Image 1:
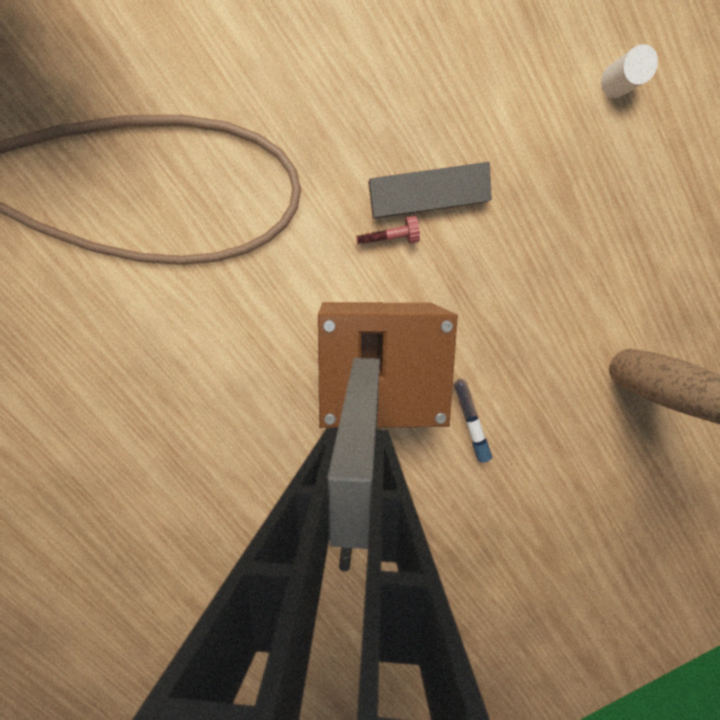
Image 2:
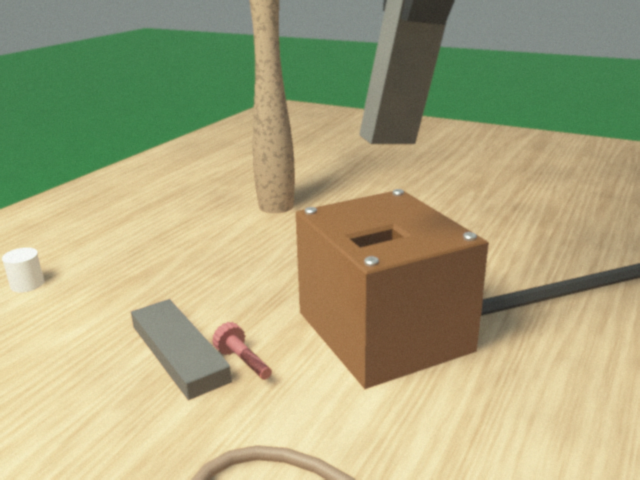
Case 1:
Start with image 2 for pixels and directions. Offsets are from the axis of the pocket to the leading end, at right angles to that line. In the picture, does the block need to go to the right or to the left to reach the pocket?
It needs to go to the left.

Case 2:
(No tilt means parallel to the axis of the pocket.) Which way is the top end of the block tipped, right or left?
It's tipped right.

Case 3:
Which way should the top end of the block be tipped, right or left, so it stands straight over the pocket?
It should be tipped left.

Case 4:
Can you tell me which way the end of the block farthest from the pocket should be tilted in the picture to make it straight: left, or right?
Left

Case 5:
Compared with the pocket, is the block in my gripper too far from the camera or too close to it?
It's too close to the camera.

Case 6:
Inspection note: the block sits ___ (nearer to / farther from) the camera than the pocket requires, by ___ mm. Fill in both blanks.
Nearer to, 4.9 mm

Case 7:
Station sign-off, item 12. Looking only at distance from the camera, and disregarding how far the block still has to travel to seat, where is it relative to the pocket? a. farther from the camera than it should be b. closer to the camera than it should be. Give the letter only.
b
